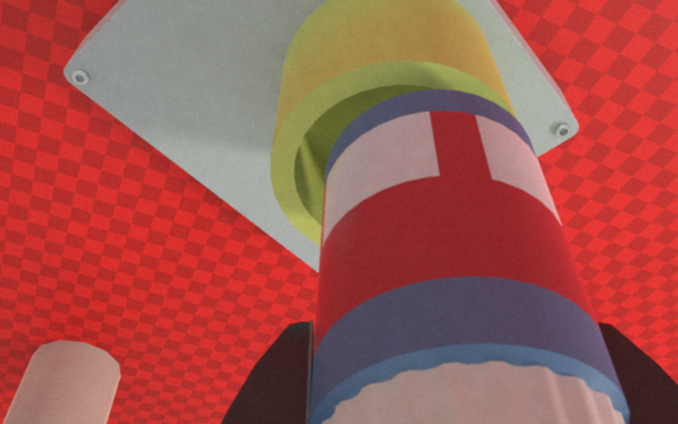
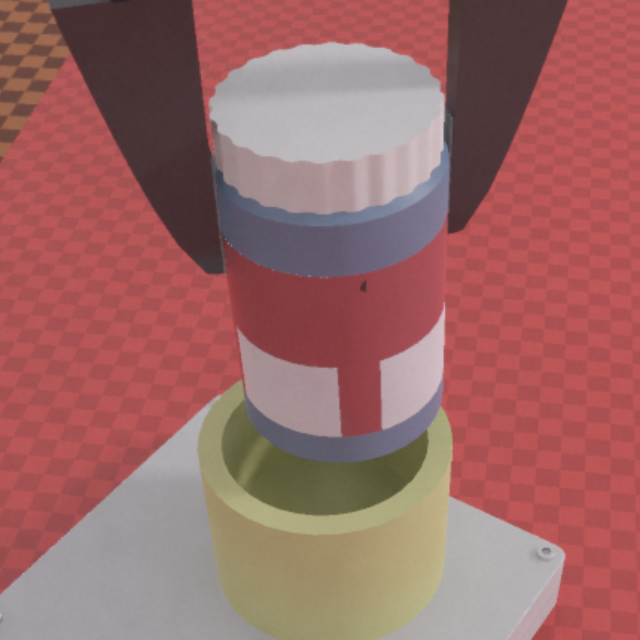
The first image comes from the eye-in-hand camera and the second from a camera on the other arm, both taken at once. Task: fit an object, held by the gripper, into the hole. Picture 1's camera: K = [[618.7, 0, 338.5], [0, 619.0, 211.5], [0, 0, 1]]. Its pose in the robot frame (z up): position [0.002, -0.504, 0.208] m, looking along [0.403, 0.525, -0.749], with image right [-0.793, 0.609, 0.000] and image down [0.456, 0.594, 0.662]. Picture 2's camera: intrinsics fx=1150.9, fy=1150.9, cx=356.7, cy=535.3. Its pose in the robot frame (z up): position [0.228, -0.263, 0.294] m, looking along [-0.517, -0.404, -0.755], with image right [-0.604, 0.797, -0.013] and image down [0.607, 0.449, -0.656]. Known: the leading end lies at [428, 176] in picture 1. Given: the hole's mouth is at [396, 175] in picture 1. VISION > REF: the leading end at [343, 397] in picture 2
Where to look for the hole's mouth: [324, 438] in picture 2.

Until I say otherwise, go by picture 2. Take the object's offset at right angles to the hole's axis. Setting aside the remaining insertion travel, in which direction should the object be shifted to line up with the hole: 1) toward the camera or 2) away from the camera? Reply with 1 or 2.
1
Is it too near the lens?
No
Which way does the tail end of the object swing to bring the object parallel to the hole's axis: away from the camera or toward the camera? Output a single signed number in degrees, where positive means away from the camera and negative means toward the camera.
0
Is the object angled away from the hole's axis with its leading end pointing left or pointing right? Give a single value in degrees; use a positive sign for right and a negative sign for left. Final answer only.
1
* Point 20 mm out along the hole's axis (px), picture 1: [402, 224]
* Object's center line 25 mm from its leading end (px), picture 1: [437, 243]
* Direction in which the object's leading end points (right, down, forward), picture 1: [0.02, -0.66, 0.75]
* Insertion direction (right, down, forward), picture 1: [0.00, -0.66, 0.75]
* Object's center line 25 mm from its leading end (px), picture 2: [339, 325]
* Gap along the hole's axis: 8.1 mm
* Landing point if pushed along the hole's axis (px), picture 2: [344, 419]
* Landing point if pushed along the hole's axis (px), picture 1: [424, 157]
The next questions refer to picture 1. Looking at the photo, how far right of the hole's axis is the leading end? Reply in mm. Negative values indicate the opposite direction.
8.2
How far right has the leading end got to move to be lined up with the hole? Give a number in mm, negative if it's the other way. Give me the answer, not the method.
-8.2
